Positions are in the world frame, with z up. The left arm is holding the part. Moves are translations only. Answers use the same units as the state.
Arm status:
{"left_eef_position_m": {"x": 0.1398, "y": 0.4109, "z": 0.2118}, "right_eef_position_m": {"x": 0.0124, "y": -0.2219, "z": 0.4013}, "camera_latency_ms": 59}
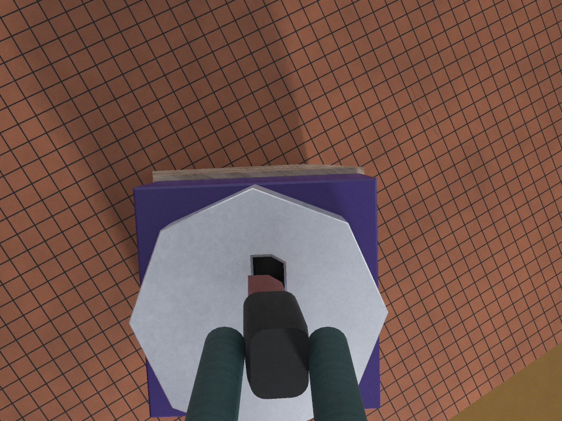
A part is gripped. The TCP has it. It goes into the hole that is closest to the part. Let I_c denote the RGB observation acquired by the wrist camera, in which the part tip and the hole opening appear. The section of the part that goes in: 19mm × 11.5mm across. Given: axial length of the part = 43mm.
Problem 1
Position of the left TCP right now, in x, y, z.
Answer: {"x": 0.1398, "y": 0.4109, "z": 0.2118}
